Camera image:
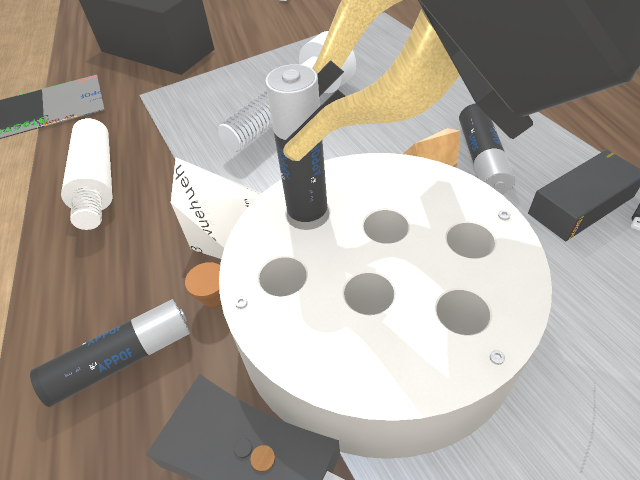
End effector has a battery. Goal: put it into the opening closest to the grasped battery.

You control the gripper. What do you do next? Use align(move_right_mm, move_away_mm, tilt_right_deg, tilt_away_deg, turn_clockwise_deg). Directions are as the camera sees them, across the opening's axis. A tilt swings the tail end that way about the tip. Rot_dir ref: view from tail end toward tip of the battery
align(0.0, 0.0, 0, 0, 0)
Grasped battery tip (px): (307, 207)
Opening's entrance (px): (307, 212)
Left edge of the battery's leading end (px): (286, 210)
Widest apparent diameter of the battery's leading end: 41 px
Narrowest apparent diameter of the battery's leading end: 29 px
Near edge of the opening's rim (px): (309, 228)
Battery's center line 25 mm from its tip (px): (301, 165)
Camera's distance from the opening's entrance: 21.8 cm
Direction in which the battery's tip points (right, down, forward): [0.07, 0.65, 0.76]
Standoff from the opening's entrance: 3.3 mm
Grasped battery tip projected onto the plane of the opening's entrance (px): (307, 212)
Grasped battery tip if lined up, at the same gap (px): (307, 207)
